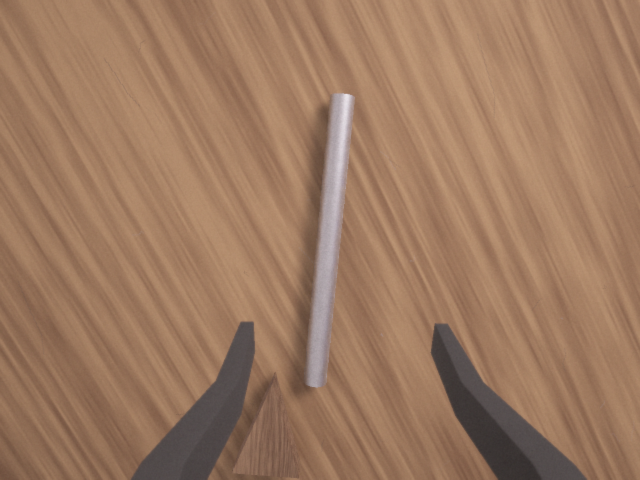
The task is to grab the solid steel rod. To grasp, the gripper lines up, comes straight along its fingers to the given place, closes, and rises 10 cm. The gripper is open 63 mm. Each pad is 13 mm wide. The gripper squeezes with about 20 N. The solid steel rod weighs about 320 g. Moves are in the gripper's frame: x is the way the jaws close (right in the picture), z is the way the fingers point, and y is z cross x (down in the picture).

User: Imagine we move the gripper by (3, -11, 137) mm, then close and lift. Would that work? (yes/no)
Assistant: no
